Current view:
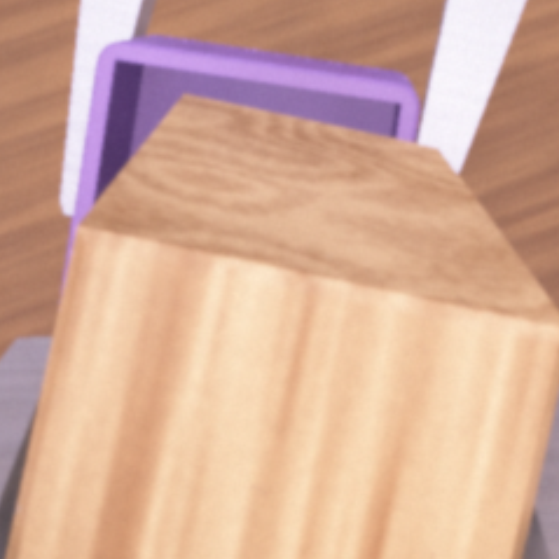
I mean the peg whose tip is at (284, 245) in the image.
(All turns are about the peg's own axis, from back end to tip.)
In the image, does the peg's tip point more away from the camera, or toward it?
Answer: Away

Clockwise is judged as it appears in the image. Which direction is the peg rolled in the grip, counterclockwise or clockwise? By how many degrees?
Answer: 12.4 degrees clockwise
